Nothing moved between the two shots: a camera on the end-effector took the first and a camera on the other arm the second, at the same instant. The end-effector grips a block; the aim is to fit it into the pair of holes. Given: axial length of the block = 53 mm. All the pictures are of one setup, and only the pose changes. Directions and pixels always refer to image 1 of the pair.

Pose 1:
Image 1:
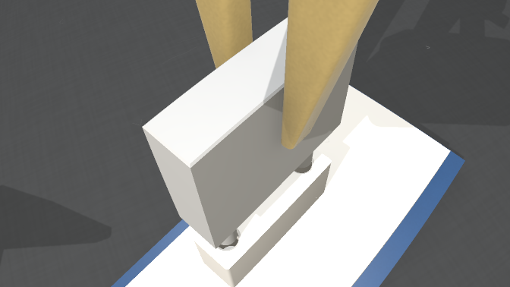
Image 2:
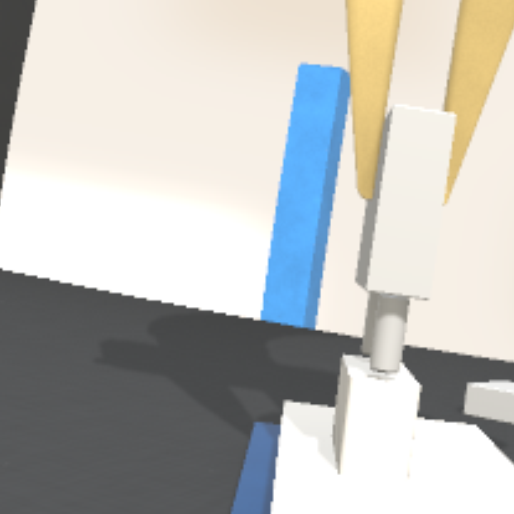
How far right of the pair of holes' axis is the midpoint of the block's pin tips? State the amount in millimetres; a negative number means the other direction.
0.0

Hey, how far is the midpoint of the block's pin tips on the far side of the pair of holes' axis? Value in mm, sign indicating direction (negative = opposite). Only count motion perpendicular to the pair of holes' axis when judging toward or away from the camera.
0.0

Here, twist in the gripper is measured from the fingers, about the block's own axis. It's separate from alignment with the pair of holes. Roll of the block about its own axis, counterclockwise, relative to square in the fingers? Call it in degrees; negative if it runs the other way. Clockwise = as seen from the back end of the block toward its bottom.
0
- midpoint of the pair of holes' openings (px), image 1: (265, 198)
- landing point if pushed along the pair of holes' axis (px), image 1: (265, 198)

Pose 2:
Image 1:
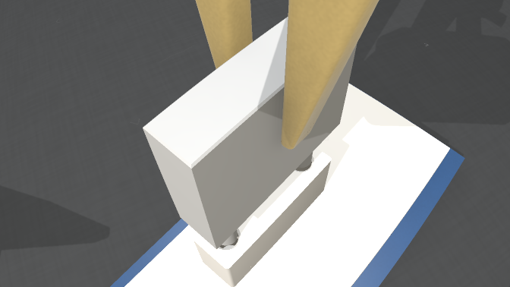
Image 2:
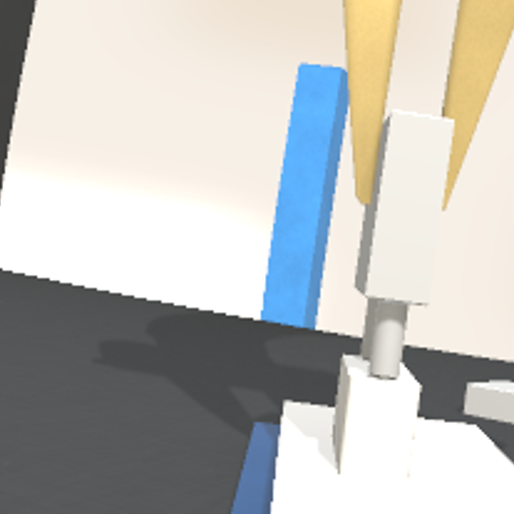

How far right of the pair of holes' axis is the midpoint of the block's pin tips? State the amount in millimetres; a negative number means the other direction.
0.1

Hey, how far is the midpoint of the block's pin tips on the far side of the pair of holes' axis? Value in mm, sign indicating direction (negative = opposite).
0.1

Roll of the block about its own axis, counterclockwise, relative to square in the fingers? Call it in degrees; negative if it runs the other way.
0
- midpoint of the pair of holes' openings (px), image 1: (265, 196)
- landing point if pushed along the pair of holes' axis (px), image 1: (265, 196)

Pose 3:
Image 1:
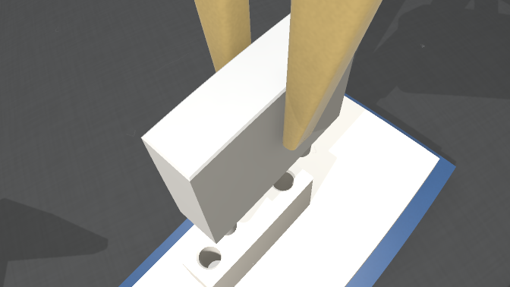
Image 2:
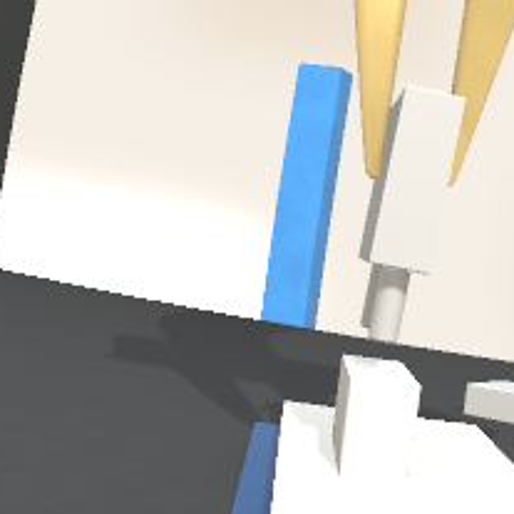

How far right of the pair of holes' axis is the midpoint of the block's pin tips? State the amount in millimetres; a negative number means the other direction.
6.7

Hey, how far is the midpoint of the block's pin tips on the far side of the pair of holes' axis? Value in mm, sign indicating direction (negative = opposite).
6.2

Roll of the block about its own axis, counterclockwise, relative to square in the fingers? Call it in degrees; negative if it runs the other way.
0
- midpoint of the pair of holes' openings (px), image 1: (247, 217)
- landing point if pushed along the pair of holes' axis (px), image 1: (265, 195)

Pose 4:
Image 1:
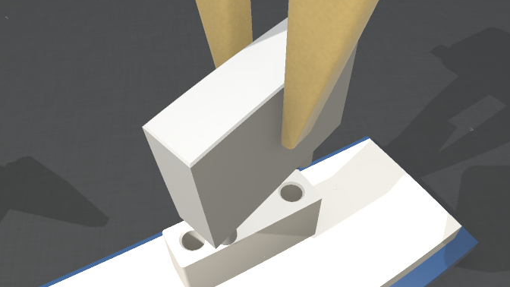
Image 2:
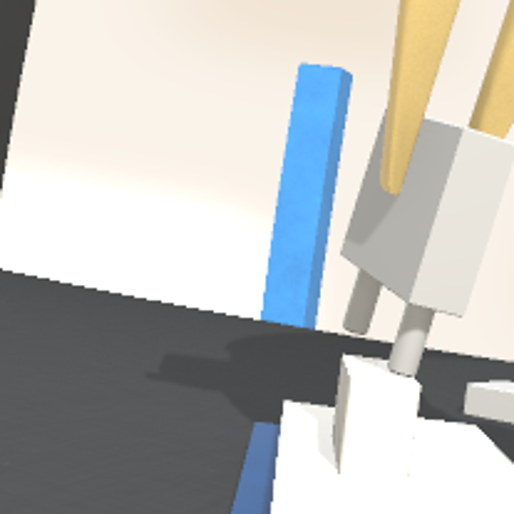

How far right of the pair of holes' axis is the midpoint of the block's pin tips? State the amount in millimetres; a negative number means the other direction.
6.4

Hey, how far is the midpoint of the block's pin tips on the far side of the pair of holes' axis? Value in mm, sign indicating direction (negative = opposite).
4.2

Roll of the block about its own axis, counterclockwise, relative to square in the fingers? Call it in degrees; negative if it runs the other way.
0
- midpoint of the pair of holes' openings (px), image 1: (244, 214)
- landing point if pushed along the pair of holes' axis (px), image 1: (265, 203)

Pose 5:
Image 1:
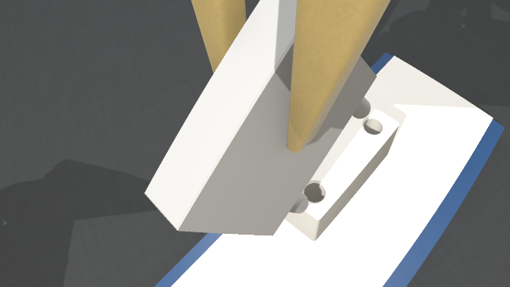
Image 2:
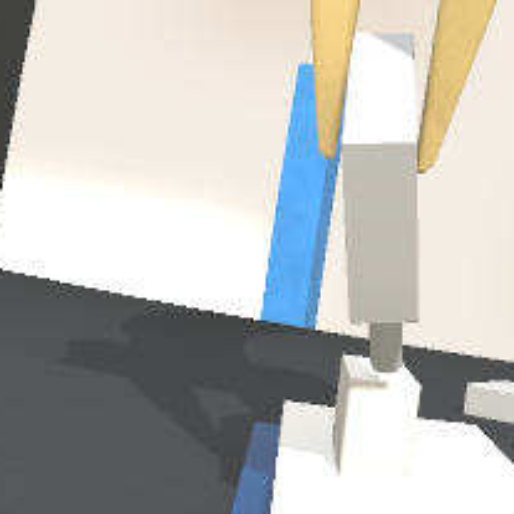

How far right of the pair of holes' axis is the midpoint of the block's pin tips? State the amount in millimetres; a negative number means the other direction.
-4.8

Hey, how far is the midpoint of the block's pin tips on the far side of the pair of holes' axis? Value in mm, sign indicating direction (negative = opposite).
-8.7

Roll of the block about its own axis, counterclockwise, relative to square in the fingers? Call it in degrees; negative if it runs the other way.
1
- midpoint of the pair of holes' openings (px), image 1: (346, 156)
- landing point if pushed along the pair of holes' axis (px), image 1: (326, 176)

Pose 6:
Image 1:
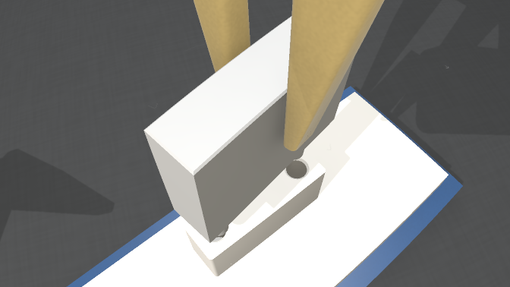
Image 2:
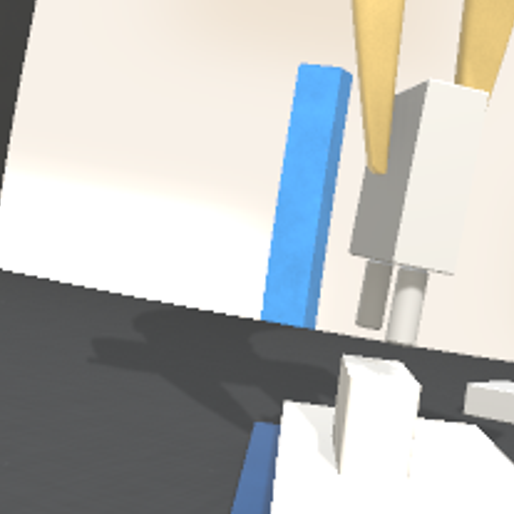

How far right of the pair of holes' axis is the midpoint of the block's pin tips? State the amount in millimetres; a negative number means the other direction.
0.0

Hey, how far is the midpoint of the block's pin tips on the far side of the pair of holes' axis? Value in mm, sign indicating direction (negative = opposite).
-0.1

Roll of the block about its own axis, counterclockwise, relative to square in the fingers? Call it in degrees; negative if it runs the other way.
0
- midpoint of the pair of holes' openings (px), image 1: (257, 198)
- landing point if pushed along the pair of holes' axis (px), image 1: (257, 198)
